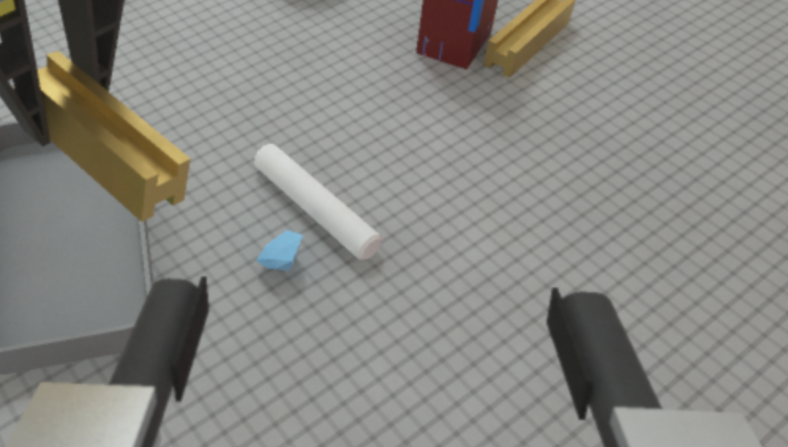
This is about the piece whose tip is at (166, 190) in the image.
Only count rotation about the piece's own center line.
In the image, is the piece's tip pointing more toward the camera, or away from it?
toward

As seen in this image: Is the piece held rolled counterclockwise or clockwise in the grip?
clockwise
